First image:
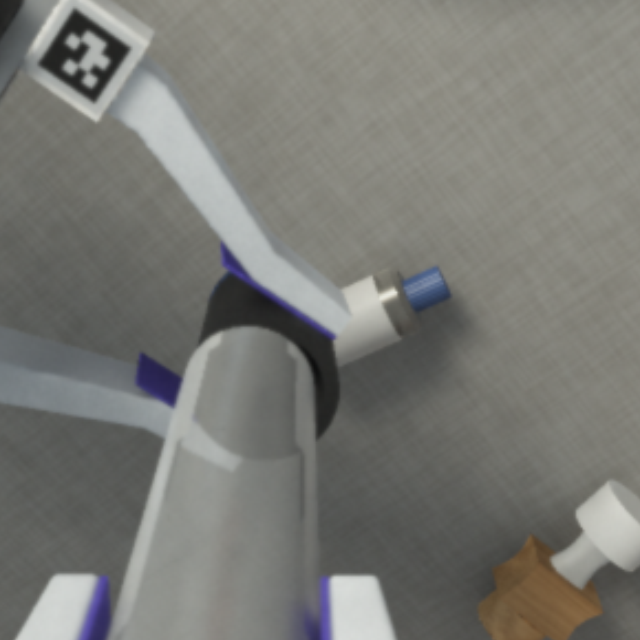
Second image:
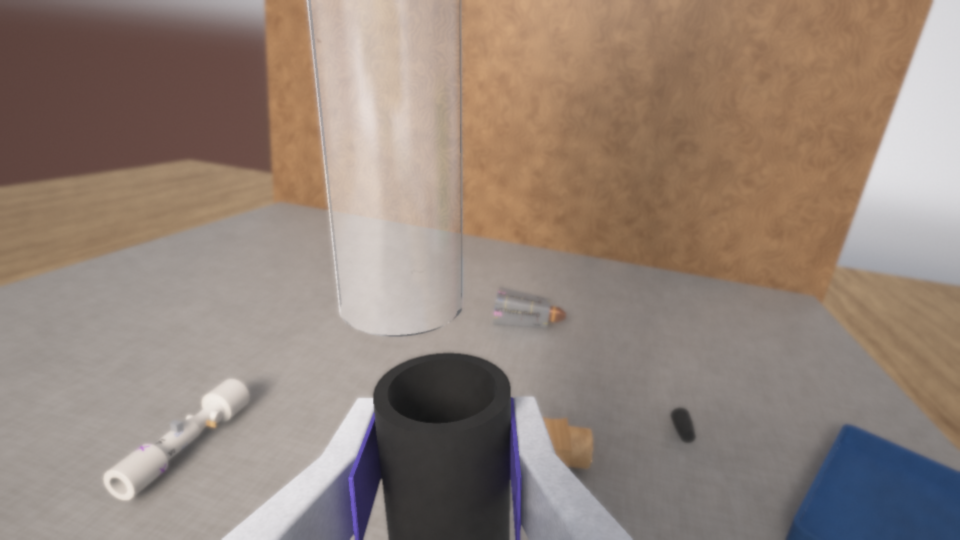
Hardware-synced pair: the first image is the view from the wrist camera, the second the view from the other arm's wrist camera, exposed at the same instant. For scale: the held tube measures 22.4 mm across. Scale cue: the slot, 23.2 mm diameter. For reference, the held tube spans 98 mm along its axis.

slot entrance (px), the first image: [264, 390]
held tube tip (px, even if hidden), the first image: [248, 386]
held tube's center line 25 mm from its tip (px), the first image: [241, 445]
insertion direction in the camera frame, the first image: [0.01, -0.28, 0.96]
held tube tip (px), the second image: [402, 310]
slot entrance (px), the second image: [442, 388]
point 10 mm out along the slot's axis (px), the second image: [440, 347]
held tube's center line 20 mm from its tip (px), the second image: [397, 204]
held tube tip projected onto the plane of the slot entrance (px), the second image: [410, 409]
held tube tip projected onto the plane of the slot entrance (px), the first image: [252, 347]
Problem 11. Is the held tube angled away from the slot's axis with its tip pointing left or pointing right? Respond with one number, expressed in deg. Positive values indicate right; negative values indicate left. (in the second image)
-1
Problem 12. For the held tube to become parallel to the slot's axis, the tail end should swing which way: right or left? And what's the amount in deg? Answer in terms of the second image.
1 deg left
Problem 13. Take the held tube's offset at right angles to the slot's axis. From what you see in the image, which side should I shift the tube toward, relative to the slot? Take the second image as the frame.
The right
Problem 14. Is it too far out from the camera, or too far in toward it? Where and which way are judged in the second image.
Too far in toward the camera, 6.2 mm.
